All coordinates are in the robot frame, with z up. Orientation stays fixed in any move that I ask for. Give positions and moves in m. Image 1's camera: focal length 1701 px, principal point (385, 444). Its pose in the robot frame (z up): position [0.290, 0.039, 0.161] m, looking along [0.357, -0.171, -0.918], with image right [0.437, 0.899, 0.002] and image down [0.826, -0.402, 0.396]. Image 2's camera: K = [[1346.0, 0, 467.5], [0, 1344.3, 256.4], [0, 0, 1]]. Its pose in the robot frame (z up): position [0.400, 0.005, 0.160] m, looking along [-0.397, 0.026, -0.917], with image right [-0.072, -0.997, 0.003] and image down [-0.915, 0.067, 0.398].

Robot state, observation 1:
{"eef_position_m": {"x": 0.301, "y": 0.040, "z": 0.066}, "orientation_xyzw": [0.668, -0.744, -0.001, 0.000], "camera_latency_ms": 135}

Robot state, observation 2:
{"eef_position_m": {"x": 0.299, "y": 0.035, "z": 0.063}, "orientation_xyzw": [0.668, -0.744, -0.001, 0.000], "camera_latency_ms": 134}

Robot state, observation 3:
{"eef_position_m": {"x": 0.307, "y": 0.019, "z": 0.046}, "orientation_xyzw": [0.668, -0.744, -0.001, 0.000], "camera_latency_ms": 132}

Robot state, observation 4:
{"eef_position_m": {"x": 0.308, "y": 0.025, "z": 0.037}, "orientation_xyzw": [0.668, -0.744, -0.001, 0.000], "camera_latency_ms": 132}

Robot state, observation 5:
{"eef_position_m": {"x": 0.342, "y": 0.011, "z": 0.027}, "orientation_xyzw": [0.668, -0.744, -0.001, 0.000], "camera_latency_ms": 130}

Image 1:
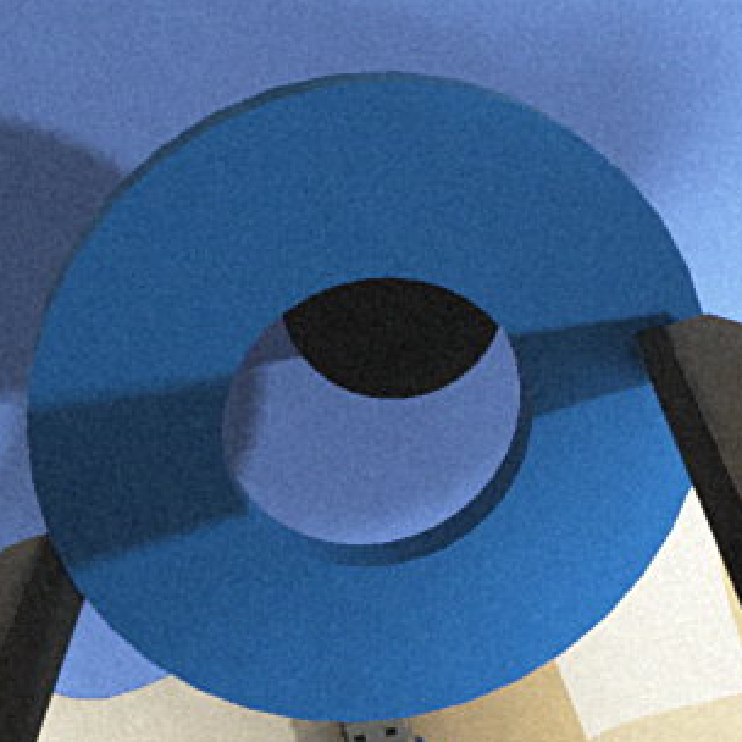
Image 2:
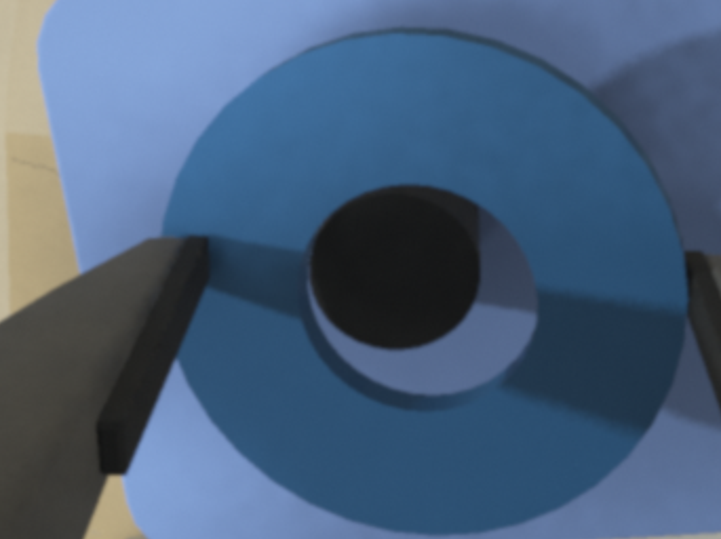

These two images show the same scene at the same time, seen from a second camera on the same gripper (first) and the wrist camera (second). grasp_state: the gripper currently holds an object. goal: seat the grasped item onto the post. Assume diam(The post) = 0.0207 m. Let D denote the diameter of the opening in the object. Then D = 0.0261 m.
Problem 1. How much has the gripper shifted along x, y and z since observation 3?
{"x": 0.035, "y": -0.008, "z": -0.019}

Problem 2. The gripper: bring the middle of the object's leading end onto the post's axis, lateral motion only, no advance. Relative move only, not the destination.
{"x": -0.004, "y": 0.004, "z": 0.000}
